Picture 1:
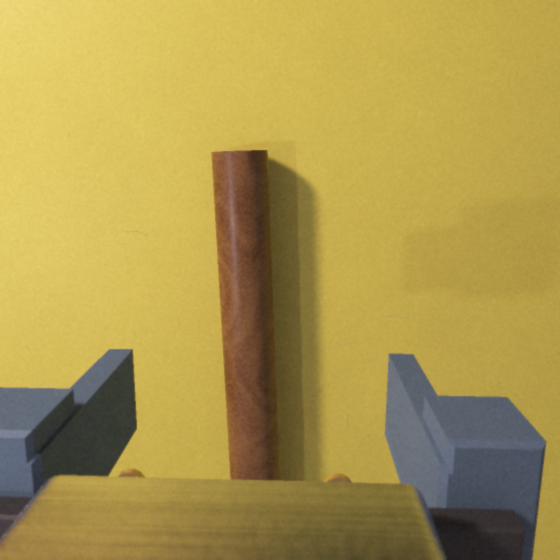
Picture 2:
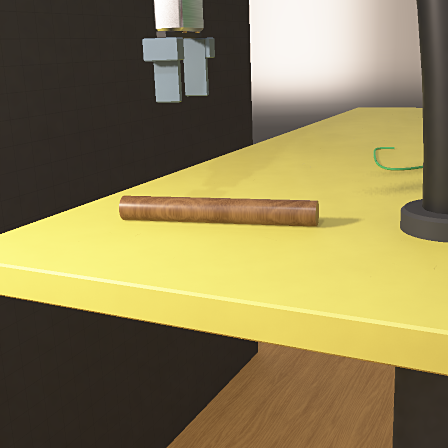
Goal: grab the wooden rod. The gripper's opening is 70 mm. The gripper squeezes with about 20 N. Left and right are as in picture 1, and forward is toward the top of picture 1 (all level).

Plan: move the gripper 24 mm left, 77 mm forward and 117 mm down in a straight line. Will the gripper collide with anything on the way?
No
